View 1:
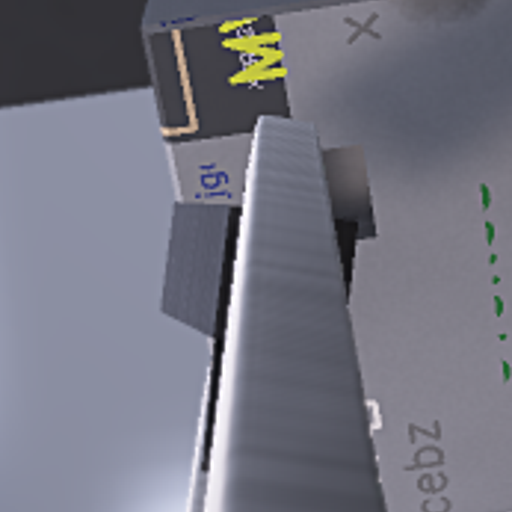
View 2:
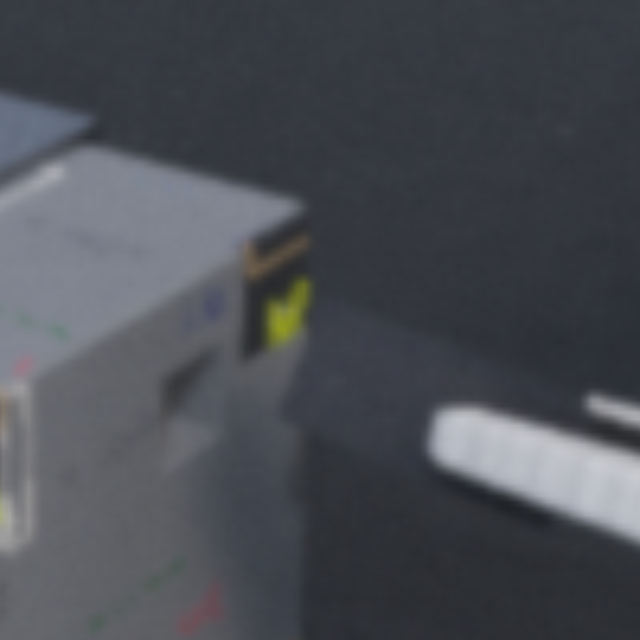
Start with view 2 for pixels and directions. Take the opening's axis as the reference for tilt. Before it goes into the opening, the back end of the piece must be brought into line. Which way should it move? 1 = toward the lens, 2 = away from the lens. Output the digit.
1
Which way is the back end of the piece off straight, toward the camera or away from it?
Away from the camera, by 29°.
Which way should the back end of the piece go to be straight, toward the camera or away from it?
Toward the camera, by 29°.
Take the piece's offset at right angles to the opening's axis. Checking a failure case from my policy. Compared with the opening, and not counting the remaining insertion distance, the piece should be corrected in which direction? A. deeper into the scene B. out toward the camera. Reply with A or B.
A
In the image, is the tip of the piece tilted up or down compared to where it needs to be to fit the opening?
up
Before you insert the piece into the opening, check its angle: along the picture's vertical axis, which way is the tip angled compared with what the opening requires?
Up
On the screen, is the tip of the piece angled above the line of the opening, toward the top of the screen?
Yes
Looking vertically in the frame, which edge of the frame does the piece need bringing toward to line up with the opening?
The bottom edge
